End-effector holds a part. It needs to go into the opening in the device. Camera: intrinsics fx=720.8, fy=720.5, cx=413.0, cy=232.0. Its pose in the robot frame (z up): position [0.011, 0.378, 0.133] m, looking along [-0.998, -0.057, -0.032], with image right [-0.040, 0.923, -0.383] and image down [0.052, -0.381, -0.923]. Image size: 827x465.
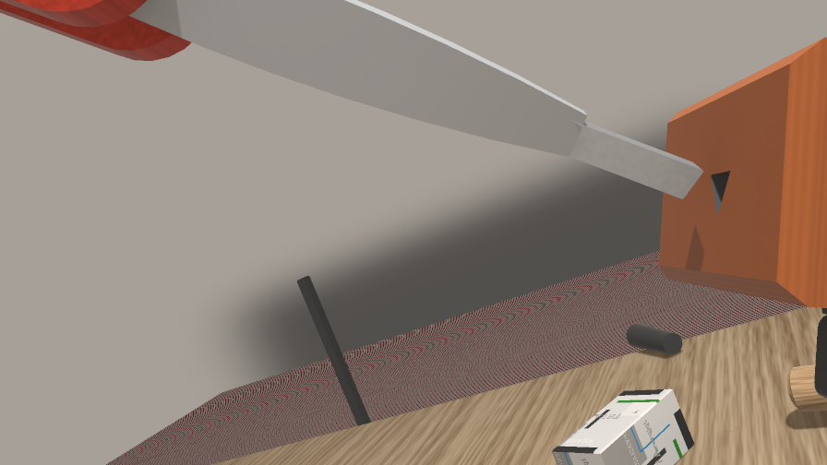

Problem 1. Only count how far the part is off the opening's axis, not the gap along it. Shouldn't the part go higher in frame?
No
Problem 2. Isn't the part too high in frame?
Yes
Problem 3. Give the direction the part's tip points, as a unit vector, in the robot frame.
[0.02, 0.73, -0.69]
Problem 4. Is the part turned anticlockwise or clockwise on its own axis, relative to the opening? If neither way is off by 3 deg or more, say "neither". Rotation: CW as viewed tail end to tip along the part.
Clockwise
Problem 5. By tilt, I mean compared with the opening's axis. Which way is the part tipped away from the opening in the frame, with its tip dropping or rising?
dropping
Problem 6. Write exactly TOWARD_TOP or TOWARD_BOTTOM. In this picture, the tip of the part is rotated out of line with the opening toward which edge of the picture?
TOWARD_BOTTOM
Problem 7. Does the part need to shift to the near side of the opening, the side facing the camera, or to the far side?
near
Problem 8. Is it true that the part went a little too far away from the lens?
Yes
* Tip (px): (693, 177)
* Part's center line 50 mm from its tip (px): (242, 7)
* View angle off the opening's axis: 69 deg
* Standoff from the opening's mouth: 2 mm
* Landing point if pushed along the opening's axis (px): (712, 178)
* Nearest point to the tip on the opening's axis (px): (700, 186)
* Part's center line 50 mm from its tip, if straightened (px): (211, 149)
